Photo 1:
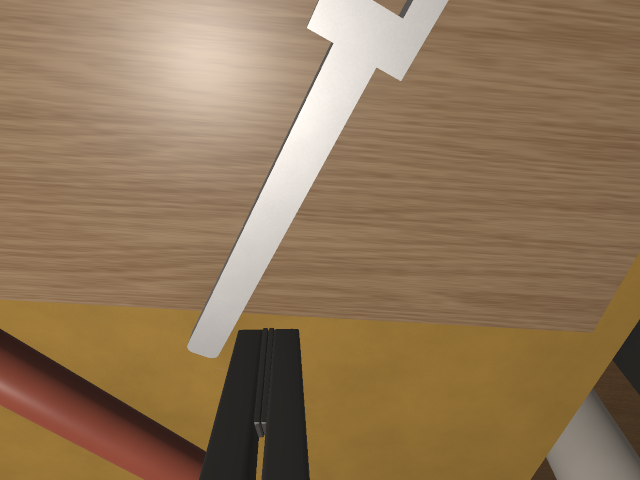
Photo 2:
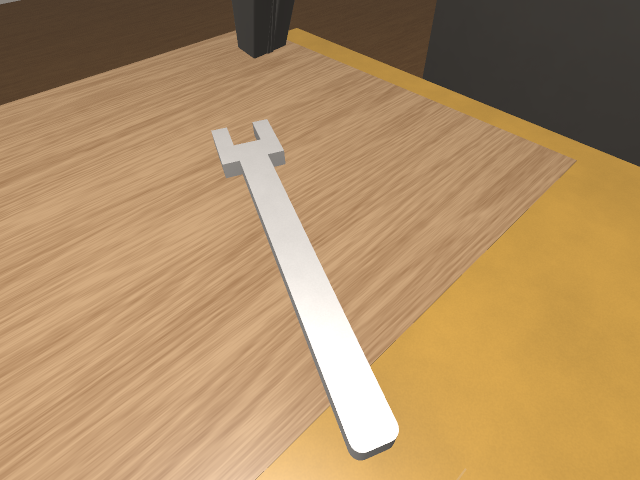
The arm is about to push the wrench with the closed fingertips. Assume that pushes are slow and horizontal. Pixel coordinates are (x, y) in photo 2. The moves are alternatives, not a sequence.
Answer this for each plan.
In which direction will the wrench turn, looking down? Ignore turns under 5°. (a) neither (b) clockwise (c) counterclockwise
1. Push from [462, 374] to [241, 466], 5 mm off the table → b
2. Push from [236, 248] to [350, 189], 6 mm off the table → c
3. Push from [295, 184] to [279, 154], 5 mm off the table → a
